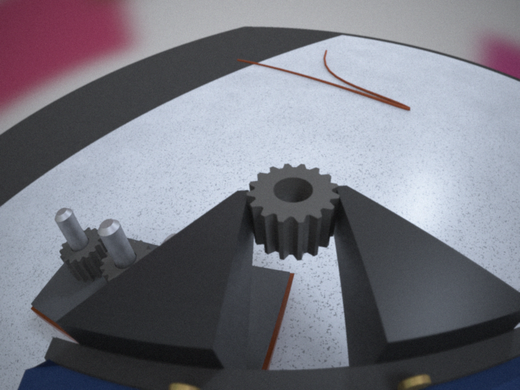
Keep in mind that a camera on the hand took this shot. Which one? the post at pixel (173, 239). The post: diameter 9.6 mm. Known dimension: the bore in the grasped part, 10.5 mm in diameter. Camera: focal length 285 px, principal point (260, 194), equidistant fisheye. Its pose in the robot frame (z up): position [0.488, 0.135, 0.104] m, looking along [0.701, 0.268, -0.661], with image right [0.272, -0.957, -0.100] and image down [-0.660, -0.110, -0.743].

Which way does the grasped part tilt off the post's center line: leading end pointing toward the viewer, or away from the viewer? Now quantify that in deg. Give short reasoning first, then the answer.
If it were straight, the grasped part would be seen about 47° from end-on
It's seen about 43° from end-on
Its back end leans 47 - 43 = 4° toward the viewer, so its leading end points away from the viewer
Answer: 4° away
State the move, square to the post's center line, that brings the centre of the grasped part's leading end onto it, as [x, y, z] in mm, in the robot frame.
[-9.7, 36.4, 1.0]
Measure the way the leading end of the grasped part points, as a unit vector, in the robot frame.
[-0.03, 0.02, -1.00]
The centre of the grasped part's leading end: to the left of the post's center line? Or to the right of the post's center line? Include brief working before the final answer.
Leading end at (292, 227), post at (173, 239)
Gap along the axis ≈ 3.5 mm
Pushed straight on, it lands at (292, 236)
Its miss has a component of 119.1 px to the right
Scale that way ≈ 3.25 px/mm
Offset = 119.1 / 3.25 = 36.6 mm
Answer: right
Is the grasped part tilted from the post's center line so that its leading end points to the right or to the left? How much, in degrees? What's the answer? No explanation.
1° right
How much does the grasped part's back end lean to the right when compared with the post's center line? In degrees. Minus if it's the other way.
-1
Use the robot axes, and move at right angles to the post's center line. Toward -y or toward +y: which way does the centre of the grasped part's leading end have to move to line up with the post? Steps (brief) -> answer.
Move to the right ≈ -36.6 mm, along [0.47, -0.88, -0.05]
Move away from the viewer ≈ 8.7 mm, along [0.88, 0.47, -0.09]
y: -36.6 × -0.88 + 8.7 × 0.47 = 36.3 mm
Answer: +y
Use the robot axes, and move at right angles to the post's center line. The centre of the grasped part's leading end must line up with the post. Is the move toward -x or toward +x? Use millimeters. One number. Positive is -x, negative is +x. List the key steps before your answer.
Move to the right ≈ -36.6 mm, along [0.47, -0.88, -0.05]
Move away from the viewer ≈ 8.7 mm, along [0.88, 0.47, -0.09]
x: -36.6 × 0.47 + 8.7 × 0.88 = -9.5 mm
Answer: 9.5
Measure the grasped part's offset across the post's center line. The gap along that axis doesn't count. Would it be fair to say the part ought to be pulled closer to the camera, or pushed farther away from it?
pushed
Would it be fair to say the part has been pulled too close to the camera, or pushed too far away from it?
pulled
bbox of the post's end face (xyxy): [165, 233, 181, 245]
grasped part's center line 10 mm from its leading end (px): (293, 202)
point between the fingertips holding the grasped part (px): (292, 207)
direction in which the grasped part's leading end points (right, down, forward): [0.07, 0.76, 0.64]
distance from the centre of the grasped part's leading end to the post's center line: 37.7 mm
